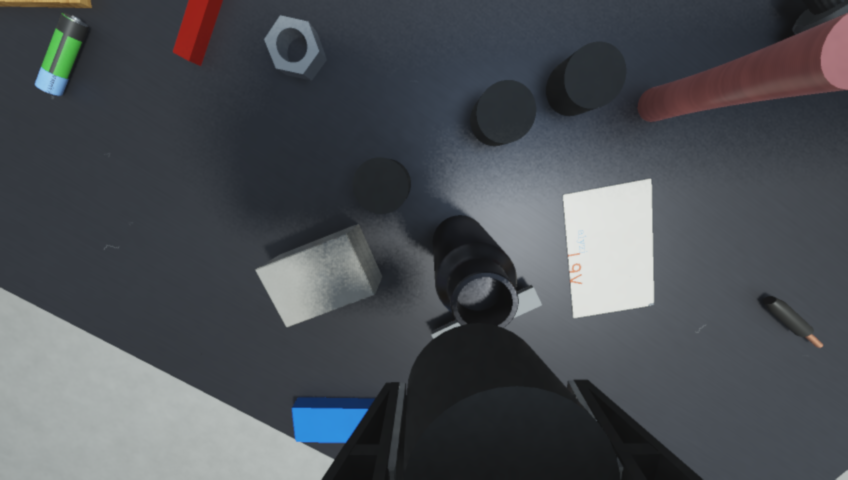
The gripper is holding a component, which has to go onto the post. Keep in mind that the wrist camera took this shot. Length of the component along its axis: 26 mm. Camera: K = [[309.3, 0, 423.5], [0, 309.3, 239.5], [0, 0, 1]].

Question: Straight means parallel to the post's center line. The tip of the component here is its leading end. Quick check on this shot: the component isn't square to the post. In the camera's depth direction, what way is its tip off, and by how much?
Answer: Away from the camera, 8°
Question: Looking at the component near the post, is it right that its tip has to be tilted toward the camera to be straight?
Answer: Yes
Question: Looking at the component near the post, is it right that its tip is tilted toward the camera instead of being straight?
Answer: No
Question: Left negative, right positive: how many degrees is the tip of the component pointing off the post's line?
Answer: -5°
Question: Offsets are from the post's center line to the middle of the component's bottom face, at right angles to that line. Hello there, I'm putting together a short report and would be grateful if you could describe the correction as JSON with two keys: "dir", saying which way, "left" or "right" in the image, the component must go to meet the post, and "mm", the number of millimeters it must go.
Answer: {"dir": "right", "mm": 9.3}
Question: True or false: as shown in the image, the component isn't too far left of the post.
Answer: False
